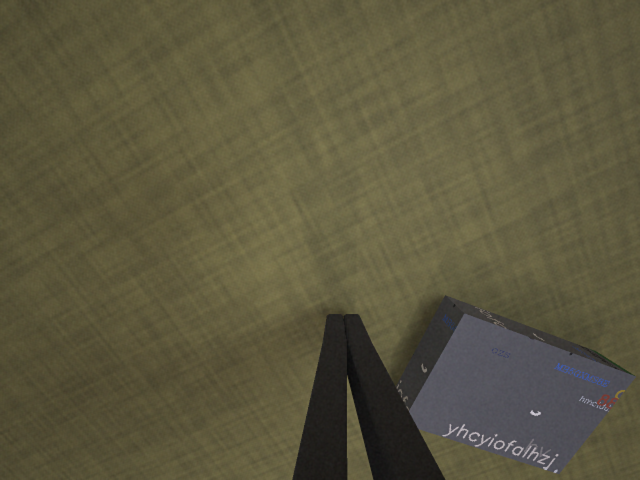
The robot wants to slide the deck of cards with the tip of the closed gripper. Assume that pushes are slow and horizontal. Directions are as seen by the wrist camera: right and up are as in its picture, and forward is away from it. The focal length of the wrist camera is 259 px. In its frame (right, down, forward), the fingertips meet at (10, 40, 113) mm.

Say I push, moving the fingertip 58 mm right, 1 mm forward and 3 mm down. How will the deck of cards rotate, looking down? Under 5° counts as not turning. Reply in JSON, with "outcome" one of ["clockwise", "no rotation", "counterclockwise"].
{"outcome": "clockwise"}
